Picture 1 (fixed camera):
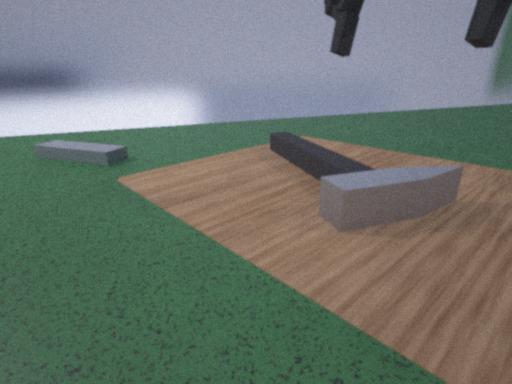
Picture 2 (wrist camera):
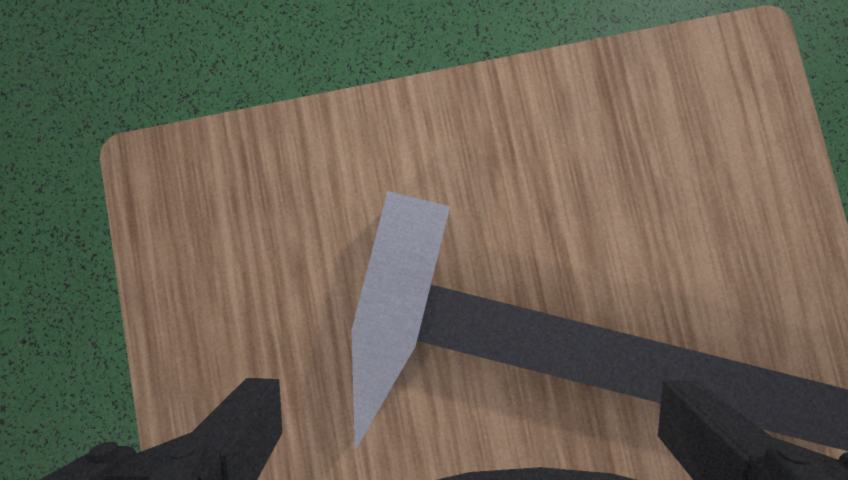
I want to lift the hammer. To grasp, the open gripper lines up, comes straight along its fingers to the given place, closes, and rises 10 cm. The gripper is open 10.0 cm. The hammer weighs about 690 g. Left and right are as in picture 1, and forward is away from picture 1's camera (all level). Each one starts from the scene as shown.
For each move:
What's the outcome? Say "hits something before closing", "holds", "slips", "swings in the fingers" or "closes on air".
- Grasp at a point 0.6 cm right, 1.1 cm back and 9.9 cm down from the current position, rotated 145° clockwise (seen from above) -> slips
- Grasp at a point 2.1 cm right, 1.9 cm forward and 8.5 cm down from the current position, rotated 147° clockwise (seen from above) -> closes on air
